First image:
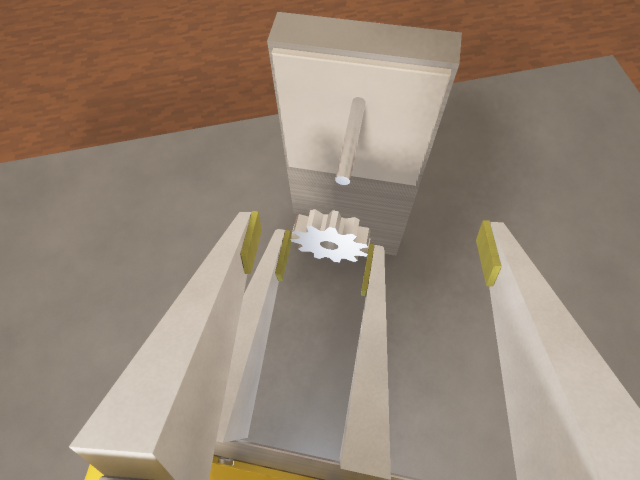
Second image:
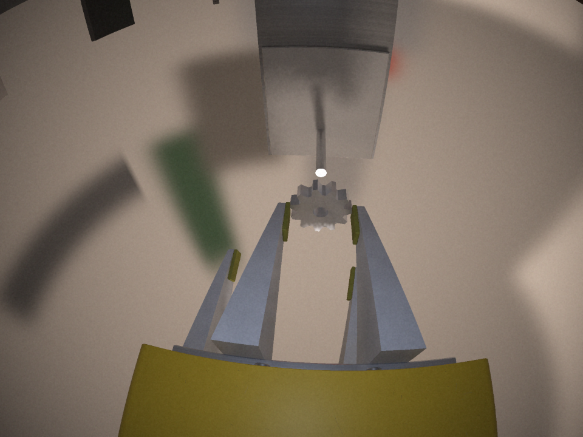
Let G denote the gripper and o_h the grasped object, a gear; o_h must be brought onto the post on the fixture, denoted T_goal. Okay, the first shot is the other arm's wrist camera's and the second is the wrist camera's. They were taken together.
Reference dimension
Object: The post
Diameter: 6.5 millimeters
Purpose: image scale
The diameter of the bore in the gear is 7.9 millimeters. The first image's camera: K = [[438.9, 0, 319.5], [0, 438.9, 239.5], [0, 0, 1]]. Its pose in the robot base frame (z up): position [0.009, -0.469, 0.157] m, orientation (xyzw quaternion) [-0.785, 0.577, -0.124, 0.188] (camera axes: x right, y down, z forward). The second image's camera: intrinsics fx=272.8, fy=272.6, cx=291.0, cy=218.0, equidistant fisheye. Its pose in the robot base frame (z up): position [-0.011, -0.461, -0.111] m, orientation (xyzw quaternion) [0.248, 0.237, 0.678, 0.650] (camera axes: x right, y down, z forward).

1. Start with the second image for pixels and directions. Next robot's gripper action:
It's lined up and straight, so guide it straight on.
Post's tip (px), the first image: (342, 180)
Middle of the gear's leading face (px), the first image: (332, 229)
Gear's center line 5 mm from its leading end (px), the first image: (330, 240)
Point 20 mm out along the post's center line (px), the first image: (334, 220)
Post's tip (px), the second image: (321, 172)
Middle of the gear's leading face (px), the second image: (320, 202)
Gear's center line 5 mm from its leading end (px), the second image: (320, 208)
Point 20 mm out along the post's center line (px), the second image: (320, 196)
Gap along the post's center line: 24.5 mm
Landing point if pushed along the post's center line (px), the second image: (321, 172)
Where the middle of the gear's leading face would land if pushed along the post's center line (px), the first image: (342, 181)
